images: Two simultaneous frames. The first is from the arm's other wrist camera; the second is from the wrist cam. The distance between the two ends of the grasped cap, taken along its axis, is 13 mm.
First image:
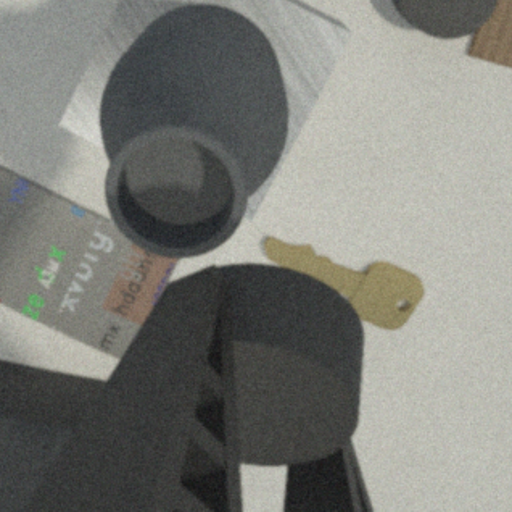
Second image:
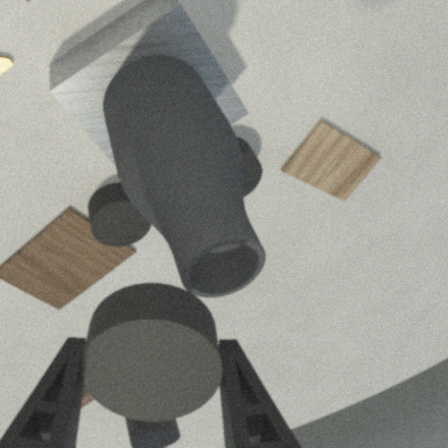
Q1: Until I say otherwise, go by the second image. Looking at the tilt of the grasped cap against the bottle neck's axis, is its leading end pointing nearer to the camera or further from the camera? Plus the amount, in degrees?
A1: Further, 21 degrees
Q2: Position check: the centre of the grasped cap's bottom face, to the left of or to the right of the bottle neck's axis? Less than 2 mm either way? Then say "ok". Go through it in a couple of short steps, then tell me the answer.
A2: Leading end at [152, 334], bottle neck at [224, 270]
Gap along the axis ≈ 12.6 mm
Pushed straight on, it lands at [141, 290]
Its miss has a component of 85.7 px to the left
Scale that way ≈ 4.38 px/mm
Offset = 85.7 / 4.38 = 19.6 mm
Final answer: Left
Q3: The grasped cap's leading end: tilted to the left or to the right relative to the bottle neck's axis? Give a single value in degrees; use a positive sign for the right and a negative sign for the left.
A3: 7
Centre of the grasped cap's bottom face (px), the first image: [263, 331]
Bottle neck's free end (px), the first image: [175, 194]
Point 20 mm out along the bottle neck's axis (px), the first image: [162, 249]
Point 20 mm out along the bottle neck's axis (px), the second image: [253, 337]
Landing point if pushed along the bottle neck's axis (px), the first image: [261, 291]
